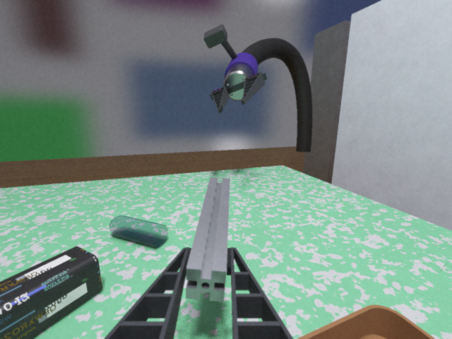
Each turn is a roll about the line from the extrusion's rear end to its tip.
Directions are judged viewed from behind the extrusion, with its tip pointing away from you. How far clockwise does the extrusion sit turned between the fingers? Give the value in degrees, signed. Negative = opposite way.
+4
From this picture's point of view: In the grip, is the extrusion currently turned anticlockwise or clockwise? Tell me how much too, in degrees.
4° clockwise
